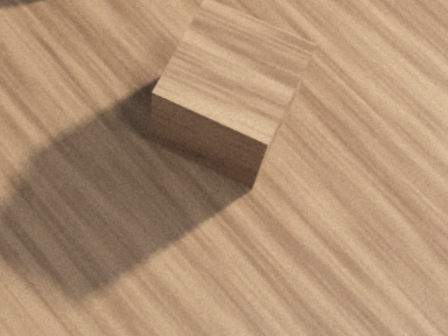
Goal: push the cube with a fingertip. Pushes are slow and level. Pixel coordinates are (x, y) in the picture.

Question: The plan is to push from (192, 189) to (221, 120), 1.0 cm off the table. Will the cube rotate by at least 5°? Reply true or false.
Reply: false
